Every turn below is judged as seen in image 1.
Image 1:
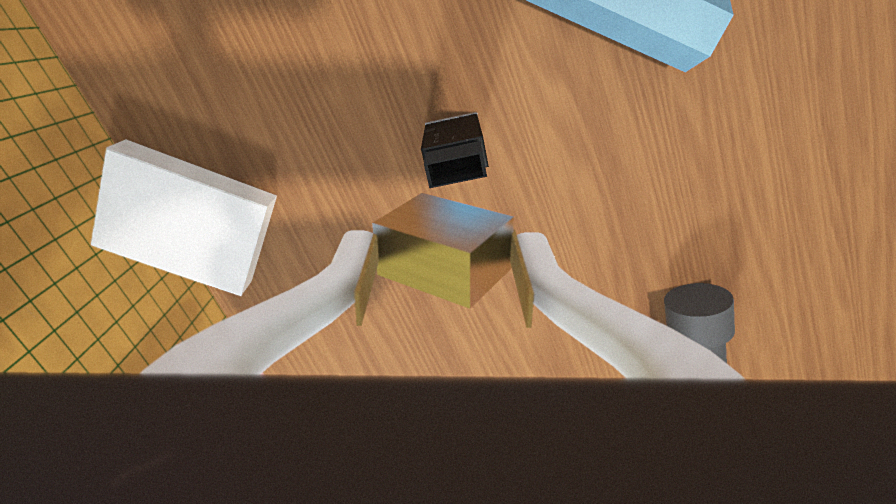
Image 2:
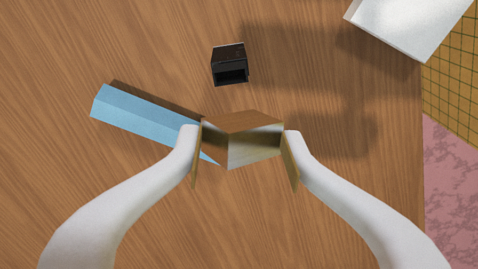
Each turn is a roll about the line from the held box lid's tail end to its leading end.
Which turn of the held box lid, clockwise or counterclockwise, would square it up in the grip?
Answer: clockwise
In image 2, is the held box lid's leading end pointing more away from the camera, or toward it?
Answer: away
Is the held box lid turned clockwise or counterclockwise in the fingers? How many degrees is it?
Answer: counterclockwise, 2°
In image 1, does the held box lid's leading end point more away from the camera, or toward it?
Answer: away
